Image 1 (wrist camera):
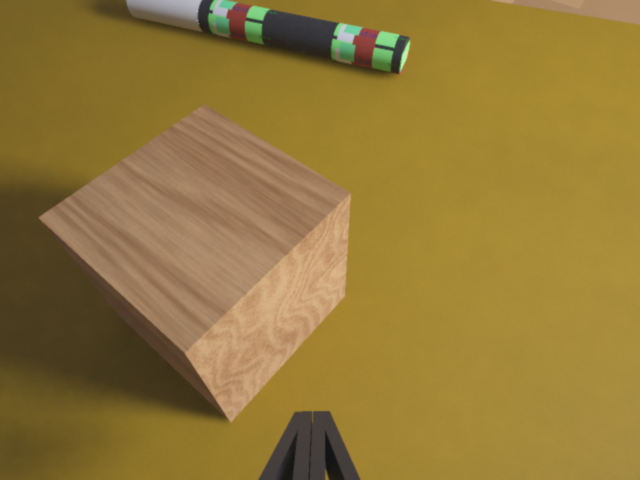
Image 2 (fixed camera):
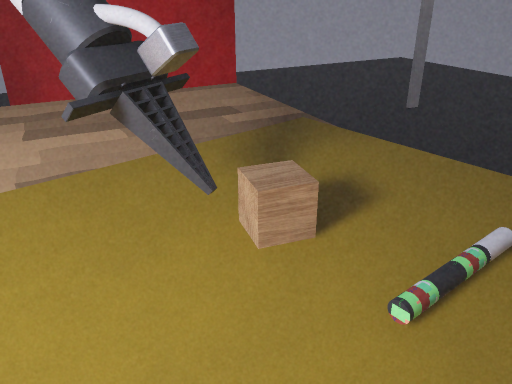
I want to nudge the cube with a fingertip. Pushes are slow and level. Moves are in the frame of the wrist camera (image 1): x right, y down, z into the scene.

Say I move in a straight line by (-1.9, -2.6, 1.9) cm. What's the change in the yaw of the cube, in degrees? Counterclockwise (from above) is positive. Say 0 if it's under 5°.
0

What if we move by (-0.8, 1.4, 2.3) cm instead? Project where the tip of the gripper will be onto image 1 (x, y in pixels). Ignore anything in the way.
(280, 447)

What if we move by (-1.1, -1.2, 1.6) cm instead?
(266, 349)
